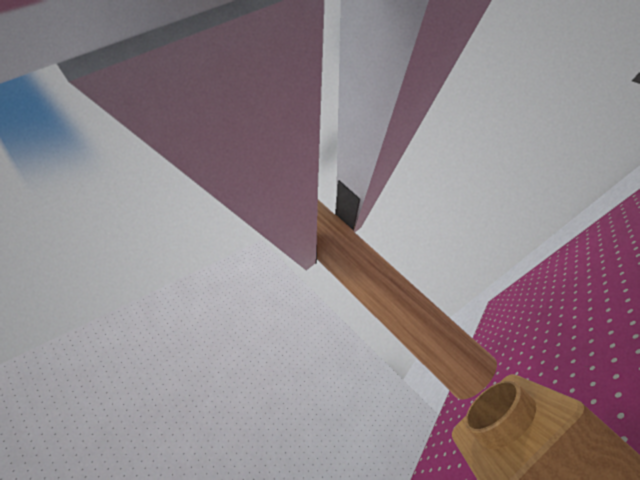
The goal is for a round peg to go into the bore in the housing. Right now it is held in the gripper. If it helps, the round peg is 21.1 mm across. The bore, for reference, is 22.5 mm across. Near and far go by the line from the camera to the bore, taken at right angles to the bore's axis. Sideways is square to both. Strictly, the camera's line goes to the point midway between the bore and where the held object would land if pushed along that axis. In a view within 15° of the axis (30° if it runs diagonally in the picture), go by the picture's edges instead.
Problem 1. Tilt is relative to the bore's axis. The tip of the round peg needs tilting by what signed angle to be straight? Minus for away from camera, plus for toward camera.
+6°
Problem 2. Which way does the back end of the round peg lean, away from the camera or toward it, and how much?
Toward the camera, 6 degrees.
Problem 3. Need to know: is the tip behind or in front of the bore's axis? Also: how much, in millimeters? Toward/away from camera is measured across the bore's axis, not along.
in front, 0.2 mm
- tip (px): (474, 376)
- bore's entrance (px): (490, 404)
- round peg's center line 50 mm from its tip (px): (376, 284)
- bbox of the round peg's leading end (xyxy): [453, 355, 496, 399]
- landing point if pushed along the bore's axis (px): (496, 399)
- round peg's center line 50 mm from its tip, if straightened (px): (379, 281)
